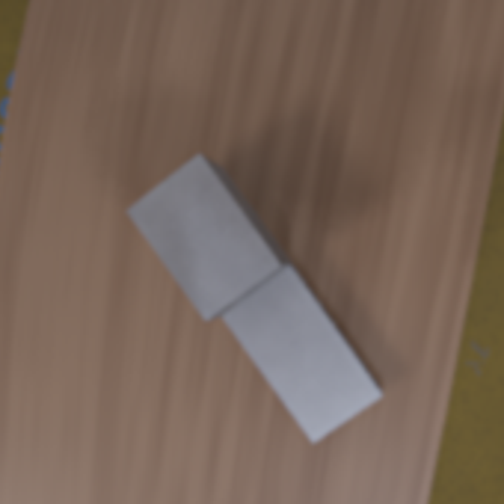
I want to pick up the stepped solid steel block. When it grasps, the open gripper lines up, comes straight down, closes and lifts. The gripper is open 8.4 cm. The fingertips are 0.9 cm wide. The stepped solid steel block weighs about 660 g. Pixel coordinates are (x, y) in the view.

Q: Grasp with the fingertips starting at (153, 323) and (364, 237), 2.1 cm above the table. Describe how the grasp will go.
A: It's held firmly, and lifts cleanly.
